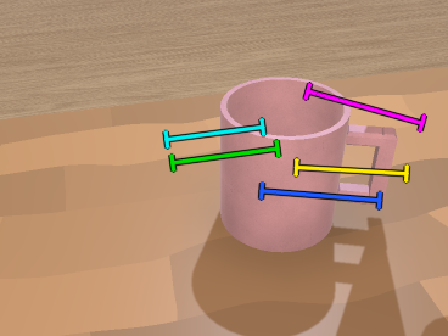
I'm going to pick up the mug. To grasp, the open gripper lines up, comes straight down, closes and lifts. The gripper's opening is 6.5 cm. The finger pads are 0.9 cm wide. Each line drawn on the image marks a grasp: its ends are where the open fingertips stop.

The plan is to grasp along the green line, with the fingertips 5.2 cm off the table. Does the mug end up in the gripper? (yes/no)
yes
